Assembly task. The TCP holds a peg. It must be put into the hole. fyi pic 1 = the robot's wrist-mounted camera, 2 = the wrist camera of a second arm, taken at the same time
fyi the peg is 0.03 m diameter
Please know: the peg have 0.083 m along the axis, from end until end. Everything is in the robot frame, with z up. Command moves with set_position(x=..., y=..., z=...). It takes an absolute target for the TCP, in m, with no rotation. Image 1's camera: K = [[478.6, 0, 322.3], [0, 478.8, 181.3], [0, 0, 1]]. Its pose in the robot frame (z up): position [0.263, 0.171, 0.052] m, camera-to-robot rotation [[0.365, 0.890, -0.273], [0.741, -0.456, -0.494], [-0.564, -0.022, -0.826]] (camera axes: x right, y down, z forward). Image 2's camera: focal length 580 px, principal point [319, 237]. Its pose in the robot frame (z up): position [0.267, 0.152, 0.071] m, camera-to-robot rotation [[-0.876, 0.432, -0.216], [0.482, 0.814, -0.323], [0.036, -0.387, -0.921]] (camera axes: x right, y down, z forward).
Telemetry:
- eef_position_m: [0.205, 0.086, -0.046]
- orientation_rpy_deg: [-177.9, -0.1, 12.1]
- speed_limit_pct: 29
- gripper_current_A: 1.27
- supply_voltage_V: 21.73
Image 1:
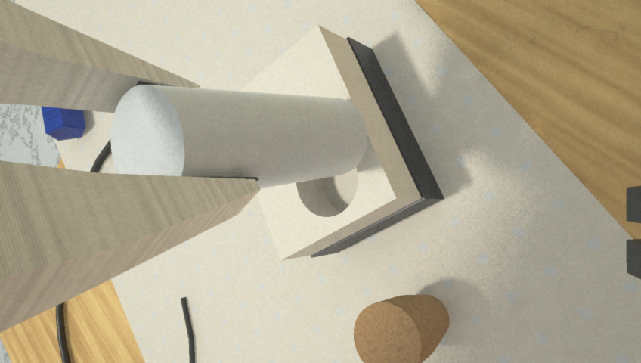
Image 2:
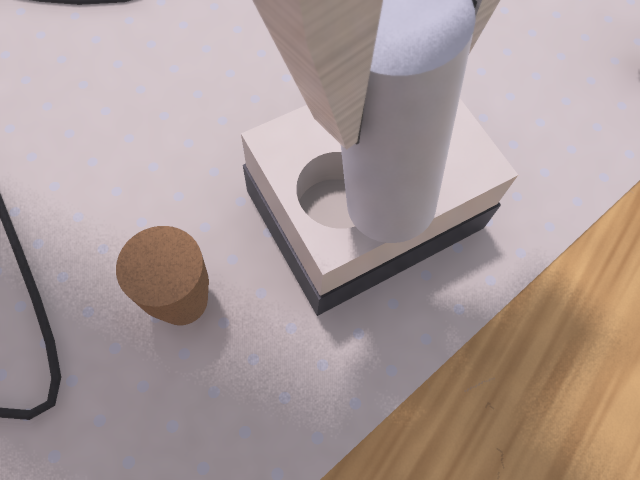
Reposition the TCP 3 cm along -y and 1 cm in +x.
set_position(x=0.215, y=0.056, z=-0.046)
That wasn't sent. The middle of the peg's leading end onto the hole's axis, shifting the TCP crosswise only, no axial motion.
set_position(x=0.215, y=0.069, z=-0.046)
